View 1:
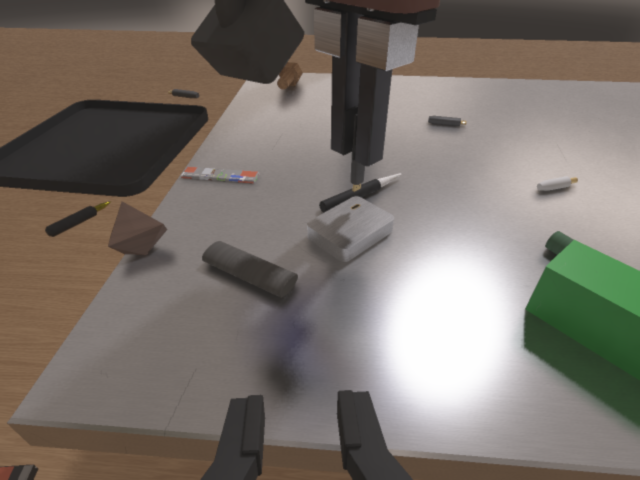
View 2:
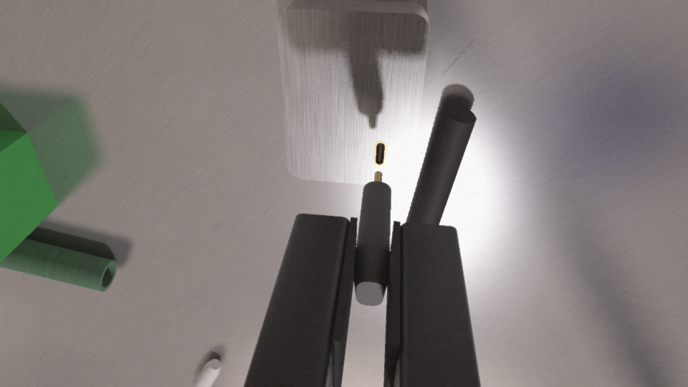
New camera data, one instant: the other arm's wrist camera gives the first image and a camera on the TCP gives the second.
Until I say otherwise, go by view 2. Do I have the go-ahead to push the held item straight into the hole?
Yes. It's lined up and straight, so slide it straight in.
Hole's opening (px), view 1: [355, 206]
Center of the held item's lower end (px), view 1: [356, 189]
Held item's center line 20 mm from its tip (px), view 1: [358, 167]
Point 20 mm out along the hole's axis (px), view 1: [357, 185]
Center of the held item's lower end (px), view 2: [377, 181]
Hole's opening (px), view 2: [380, 153]
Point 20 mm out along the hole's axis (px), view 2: [377, 188]
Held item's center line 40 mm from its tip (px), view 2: [370, 278]
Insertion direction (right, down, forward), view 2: [0.12, -0.59, 0.80]
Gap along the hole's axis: 16.7 mm
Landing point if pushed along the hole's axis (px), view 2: [380, 153]
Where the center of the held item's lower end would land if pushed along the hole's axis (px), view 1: [355, 206]
